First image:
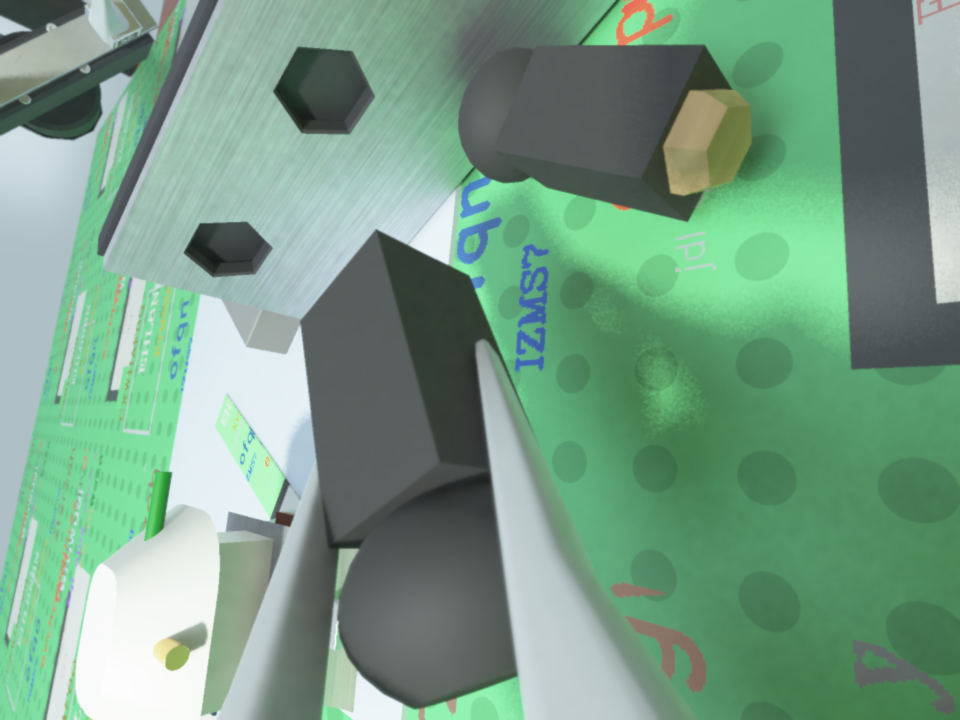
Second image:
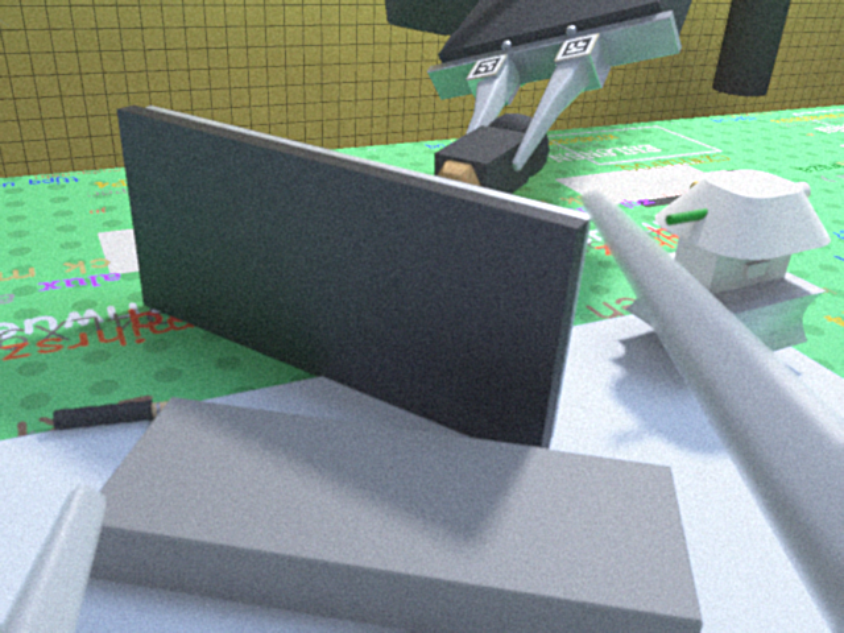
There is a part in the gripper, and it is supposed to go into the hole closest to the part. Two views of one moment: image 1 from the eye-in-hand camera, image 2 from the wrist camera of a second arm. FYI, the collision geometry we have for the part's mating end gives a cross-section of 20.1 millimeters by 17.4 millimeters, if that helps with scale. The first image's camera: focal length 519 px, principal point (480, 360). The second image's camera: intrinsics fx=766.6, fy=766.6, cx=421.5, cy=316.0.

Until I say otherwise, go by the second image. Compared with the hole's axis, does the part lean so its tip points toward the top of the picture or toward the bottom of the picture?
Down

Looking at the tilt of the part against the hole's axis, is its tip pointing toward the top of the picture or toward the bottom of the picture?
Down

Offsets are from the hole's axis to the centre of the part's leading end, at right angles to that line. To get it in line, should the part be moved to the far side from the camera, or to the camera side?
To the far side from the camera, 0.8 mm.

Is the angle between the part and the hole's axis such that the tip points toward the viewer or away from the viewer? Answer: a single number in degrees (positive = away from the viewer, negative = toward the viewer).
2

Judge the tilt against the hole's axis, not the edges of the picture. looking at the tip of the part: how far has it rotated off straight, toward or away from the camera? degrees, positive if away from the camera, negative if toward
+2°
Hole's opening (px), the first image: (325, 94)
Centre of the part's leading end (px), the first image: (379, 271)
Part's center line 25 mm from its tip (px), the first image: (406, 375)
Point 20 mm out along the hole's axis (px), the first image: (341, 140)
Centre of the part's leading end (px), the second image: (450, 189)
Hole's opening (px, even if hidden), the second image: (358, 235)
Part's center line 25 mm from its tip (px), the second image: (480, 170)
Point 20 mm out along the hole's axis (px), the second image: (391, 218)
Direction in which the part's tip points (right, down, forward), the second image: [-0.52, 0.44, -0.73]
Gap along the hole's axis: 61.4 mm
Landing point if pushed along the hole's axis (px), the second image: (360, 236)
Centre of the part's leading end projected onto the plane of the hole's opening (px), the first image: (324, 98)

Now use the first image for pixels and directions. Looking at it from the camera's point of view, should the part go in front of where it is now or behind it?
front

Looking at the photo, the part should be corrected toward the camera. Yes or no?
Yes
